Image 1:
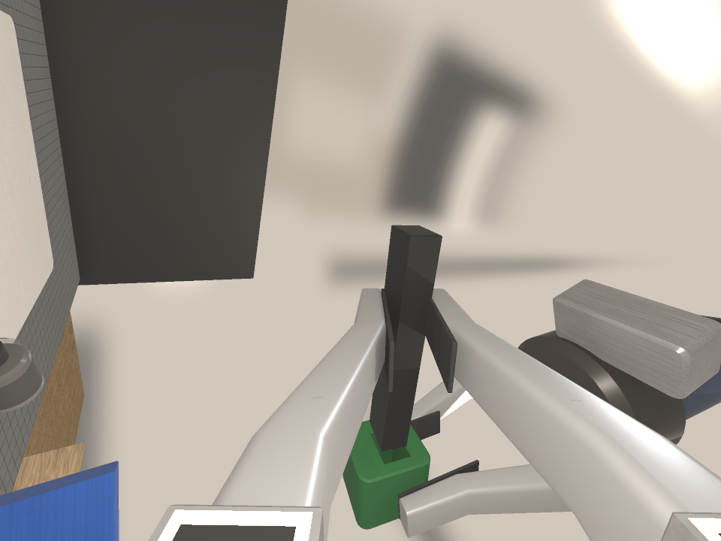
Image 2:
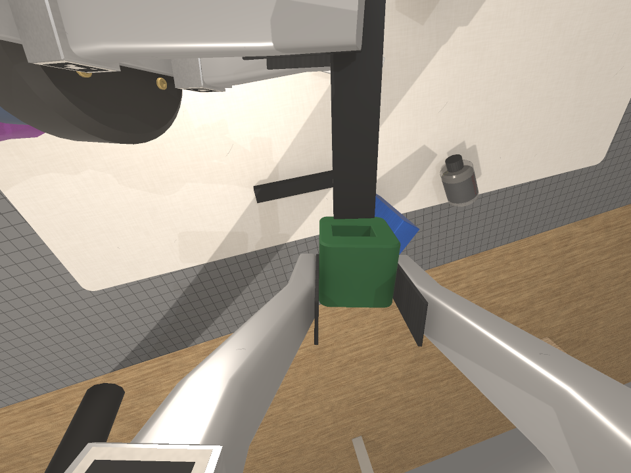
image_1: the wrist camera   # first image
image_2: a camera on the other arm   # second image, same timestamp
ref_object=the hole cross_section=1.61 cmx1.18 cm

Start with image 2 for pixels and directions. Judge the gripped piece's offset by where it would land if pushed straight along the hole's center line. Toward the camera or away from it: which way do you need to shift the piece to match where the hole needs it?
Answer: Toward
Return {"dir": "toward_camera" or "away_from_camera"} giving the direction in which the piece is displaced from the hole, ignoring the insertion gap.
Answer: {"dir": "away_from_camera"}
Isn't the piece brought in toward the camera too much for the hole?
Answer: No
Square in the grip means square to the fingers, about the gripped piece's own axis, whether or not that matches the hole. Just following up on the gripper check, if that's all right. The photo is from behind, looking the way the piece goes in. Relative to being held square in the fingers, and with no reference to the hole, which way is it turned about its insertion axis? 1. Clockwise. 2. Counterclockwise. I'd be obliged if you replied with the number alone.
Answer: 2
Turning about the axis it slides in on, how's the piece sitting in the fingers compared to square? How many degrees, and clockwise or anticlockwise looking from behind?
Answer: 17 degrees anticlockwise
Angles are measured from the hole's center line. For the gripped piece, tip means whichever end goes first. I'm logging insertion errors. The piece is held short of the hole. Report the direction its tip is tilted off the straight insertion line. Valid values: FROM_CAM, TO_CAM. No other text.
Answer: FROM_CAM
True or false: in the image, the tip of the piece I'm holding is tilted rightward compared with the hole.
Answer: True
